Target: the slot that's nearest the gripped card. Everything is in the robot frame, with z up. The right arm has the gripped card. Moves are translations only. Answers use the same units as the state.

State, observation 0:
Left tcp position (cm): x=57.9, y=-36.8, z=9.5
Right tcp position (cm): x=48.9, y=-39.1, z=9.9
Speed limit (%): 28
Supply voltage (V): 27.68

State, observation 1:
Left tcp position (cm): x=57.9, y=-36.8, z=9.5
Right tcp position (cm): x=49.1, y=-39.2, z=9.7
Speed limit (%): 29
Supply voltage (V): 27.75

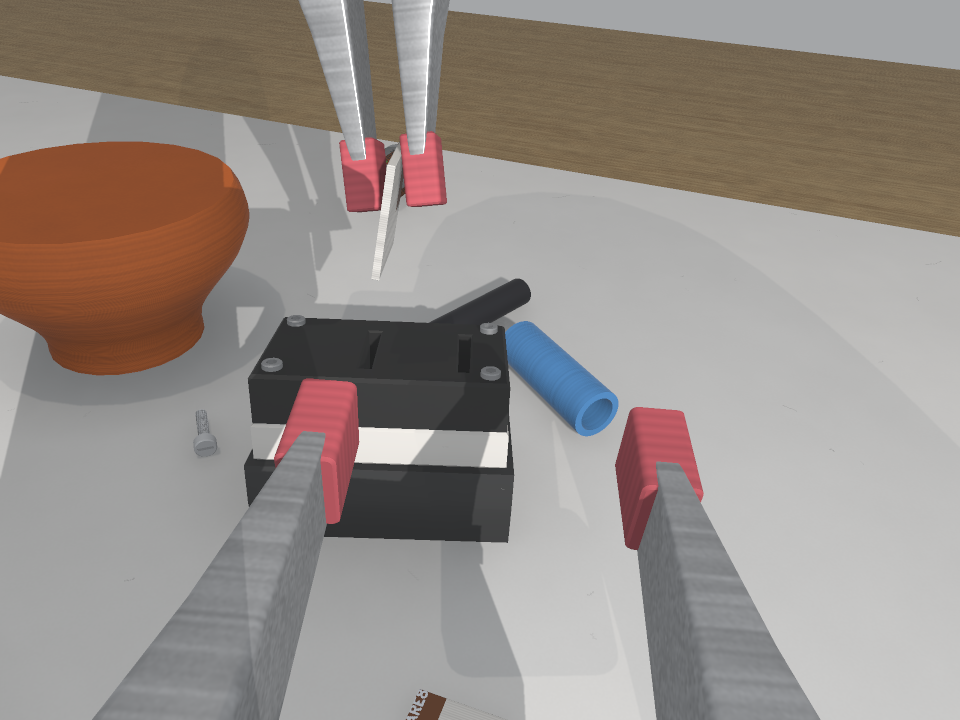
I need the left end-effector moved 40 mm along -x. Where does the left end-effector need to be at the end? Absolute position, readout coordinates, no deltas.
x=53.9, y=-36.8, z=9.5
